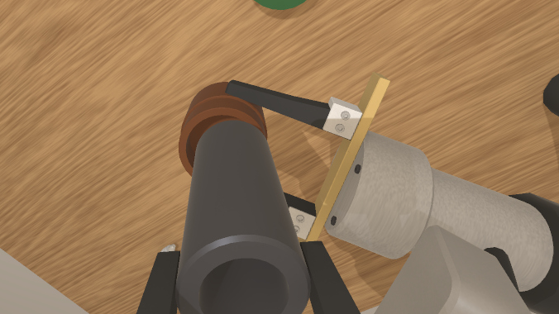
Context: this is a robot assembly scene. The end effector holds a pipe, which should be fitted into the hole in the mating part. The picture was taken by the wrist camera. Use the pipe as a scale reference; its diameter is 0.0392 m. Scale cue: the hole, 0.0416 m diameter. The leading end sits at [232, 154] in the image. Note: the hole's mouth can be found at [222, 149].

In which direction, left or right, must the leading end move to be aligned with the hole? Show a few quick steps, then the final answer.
Leading end at [232, 154], hole at [222, 149]
Gap along the axis ≈ 10.7 mm
Pushed straight in, it lands at [233, 145]
Its miss has a component of 9.9 px right
Scale that way ≈ 1.78 px/mm
Offset = 9.9 / 1.78 = 5.6 mm
Answer: Left

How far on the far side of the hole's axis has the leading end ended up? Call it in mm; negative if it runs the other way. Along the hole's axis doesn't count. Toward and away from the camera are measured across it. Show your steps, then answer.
Leading end at [232, 154], hole at [222, 149]
Gap along the axis ≈ 10.7 mm
Pushed straight in, it lands at [233, 145]
Its miss has a component of 4.8 px towards the camera
Scale that way ≈ 1.63 px/mm
Offset = 4.8 / 1.63 = 2.9 mm
Answer: -2.9

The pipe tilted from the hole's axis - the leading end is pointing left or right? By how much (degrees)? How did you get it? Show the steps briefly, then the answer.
Leading end at [232, 154]
50 mm back along its center line: [237, 218]
If it were straight, that would be at [231, 218]
The difference has a component of 6.9 px right
At about 2.62 px/mm, that's 6.9 / 2.62 = 2.6 mm
Its rear end leans asin(2.6 / 50) = 3° that way, so its leading end points left
Answer: Left, 3°

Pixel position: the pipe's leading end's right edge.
[269, 155]

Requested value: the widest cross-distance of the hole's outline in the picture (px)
74 px

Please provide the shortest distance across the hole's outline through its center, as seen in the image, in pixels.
67 px
